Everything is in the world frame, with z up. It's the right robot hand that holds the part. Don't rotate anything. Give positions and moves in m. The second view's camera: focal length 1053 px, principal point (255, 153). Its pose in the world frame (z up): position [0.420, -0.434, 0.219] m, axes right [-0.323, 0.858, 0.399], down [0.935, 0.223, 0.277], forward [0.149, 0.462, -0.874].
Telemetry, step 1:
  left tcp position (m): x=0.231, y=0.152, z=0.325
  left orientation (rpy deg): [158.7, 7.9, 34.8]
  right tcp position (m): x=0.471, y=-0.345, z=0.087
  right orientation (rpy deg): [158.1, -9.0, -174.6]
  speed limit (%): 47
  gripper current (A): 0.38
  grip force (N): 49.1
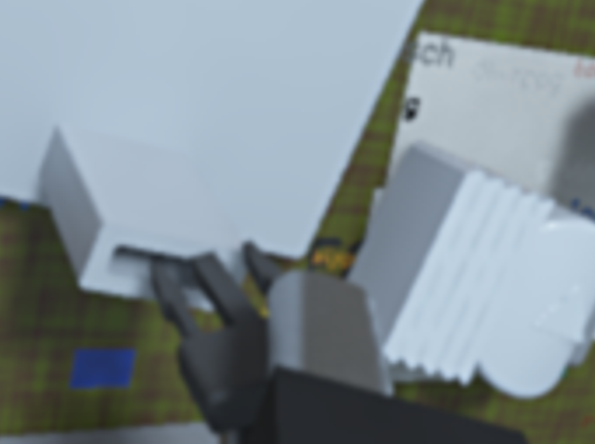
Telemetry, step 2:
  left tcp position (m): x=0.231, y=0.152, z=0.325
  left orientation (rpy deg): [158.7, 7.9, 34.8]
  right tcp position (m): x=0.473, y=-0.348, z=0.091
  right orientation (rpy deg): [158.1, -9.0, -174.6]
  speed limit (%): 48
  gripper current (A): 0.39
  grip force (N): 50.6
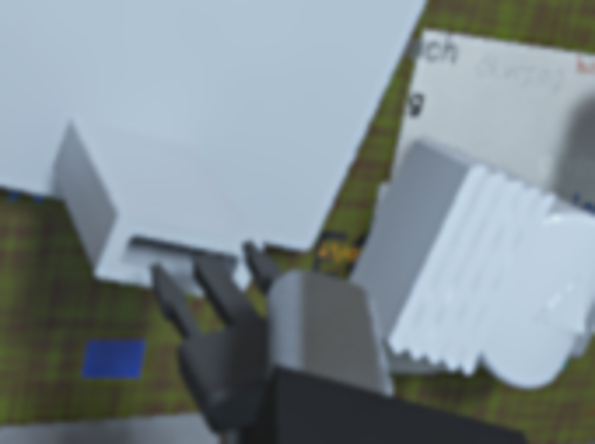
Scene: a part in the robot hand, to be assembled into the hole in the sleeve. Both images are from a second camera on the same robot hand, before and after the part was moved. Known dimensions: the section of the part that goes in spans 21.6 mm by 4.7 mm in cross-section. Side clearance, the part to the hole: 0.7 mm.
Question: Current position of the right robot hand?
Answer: x=0.473, y=-0.348, z=0.091
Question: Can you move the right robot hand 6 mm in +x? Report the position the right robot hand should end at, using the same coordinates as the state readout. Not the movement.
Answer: x=0.479, y=-0.348, z=0.091
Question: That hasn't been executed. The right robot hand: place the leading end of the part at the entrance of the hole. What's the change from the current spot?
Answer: x=0.002, y=0.000, z=-0.008
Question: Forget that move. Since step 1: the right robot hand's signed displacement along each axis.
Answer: x=0.002, y=-0.003, z=0.004
